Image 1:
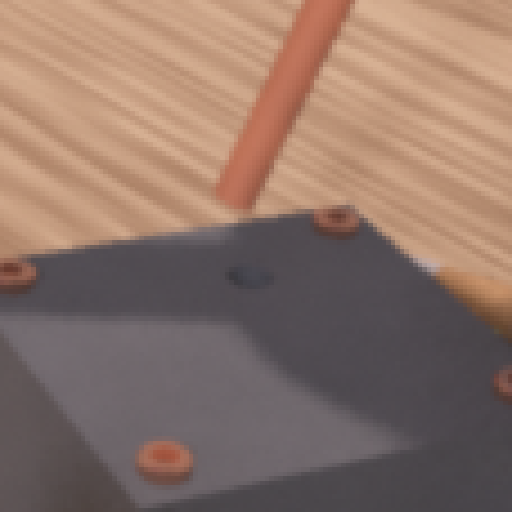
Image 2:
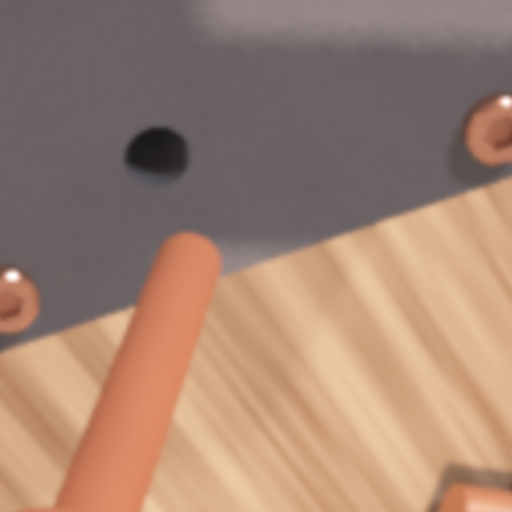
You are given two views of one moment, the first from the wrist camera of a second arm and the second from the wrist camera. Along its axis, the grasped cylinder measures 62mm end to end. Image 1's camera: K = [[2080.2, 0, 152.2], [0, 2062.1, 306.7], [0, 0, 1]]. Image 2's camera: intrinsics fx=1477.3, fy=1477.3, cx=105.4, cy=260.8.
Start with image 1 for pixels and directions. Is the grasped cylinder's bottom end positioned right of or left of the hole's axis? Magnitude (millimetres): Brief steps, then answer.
Tip at (233, 198), hole at (250, 277)
Gap along the axis ≈ 7.6 mm
Pushed straight in, it lands at (226, 251)
Its miss has a component of 26.6 px left
Scale that way ≈ 8.01 px/mm
Offset = 26.6 / 8.01 = 3.3 mm
So: left, 3.3 mm
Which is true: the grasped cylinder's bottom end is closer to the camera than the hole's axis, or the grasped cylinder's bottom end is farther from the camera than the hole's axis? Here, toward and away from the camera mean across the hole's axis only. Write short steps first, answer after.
Image 1: tip at (233, 198), hole at (250, 277)
Image 2: tip at (189, 262), hole at (157, 157)
Let g be the gap along the axis, d the offset away from image 1's camera, and s the offset to the right in image 1
s ≈ -3.3 mm
In image 1 it looks 9.5 mm out along the axis: 0.87 g + 0.49 d = 9.5
In image 2 it looks 9.2 mm out along the axis: 0.41 g + 0.79 d - 0.46 s = 9.2
Solving: g = 7.7 mm, d = 5.7 mm
So: farther
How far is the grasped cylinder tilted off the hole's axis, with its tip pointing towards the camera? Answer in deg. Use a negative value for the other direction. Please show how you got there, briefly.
If it were straight, the grasped cylinder would be seen about 63° from end-on
It's seen about 69° from end-on
Its tail end leans 69 - 63 = 6° farther from the camera, so its tip points closer to the camera
So: 6
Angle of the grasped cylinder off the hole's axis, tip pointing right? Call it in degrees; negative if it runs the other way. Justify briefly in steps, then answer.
Tip at (233, 198)
20 mm back along its center line: (300, 60)
If it were straight, that would be at (251, 52)
The difference has a component of 49.6 px right
At about 8.35 px/mm, that's 49.6 / 8.35 = 5.9 mm
Its tail end leans asin(5.9 / 20) = 17° that way, so its tip points left
So: -17
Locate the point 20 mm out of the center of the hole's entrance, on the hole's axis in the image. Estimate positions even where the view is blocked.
(269, 133)
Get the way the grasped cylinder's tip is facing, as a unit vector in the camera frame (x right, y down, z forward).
[-0.39, 0.82, 0.42]
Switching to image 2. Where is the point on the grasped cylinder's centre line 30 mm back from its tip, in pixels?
(111, 470)
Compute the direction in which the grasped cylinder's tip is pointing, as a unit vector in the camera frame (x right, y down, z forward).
[0.22, -0.46, 0.86]
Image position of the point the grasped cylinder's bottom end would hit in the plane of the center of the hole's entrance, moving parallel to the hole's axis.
(177, 223)
